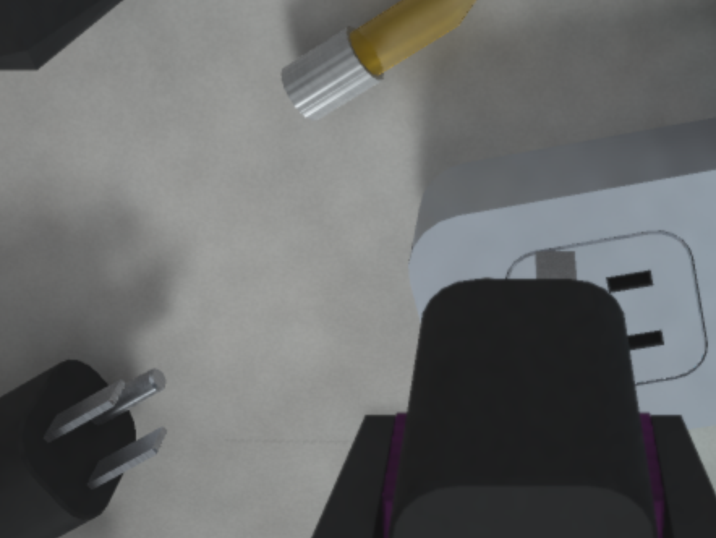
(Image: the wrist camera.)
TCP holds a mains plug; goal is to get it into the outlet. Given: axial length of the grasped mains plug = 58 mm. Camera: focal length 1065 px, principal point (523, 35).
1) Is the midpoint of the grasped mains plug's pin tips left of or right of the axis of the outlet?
left
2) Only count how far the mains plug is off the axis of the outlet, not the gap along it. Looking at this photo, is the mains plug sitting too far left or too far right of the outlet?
It's sitting too far left.
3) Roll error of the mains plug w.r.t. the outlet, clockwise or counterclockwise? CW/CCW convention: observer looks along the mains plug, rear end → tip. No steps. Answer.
clockwise
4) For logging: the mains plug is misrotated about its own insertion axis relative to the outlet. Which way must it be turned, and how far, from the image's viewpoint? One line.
counterclockwise 11 degrees
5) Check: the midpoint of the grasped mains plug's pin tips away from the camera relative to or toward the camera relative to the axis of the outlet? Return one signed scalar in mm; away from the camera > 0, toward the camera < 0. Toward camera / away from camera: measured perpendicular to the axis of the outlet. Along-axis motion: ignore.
-16
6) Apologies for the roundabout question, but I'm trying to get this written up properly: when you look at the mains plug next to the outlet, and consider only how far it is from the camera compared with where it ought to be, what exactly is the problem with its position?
It's too close to the camera
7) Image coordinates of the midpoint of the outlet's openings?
(607, 316)
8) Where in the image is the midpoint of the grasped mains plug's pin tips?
(523, 288)
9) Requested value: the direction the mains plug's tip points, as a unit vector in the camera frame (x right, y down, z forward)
[0.00, -0.33, 0.94]
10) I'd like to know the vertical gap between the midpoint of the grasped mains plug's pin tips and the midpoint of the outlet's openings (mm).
14
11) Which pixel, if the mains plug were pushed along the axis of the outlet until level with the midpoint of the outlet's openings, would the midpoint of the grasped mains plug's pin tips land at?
(523, 244)
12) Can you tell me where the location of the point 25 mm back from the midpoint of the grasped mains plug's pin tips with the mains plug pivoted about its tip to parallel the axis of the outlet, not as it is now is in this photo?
(523, 385)
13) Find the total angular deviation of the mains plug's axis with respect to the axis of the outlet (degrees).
0
